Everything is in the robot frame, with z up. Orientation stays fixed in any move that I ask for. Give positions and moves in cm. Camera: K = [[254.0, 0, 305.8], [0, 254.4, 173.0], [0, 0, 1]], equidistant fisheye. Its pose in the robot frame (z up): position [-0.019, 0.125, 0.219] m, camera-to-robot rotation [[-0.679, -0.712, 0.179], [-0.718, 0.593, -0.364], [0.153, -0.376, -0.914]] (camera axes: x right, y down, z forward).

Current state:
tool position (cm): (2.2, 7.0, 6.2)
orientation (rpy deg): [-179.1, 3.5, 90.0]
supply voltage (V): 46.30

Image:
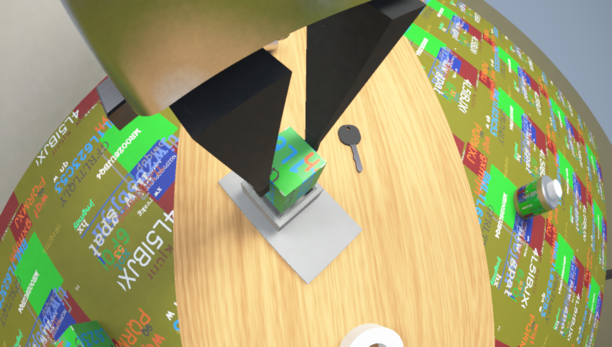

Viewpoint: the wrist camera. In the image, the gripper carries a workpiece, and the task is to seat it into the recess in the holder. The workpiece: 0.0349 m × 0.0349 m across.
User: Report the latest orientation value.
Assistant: [-179.1, 3.5, 90.0]
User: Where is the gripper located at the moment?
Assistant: (2.2, 7.0, 6.2)
